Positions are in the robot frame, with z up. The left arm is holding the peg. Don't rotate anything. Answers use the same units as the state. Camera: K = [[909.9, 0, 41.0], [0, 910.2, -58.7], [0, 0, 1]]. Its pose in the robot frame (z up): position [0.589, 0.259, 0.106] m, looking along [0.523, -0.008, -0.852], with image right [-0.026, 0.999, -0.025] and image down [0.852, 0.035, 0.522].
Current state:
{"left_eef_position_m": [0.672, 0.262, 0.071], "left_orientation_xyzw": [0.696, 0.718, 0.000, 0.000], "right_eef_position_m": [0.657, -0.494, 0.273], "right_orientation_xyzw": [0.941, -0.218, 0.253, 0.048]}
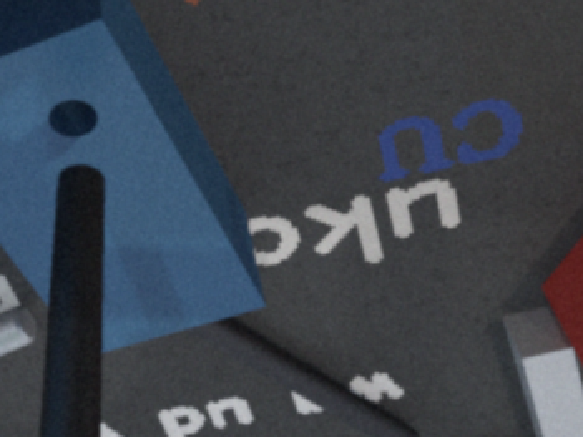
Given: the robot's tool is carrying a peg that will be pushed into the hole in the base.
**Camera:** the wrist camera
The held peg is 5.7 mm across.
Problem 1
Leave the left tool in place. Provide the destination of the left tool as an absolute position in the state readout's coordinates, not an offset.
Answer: [0.672, 0.262, 0.071]
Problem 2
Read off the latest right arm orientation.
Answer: [0.941, -0.218, 0.253, 0.048]
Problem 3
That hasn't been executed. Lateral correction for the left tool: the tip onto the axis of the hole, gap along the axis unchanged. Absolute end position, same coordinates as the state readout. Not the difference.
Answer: [0.672, 0.261, 0.071]
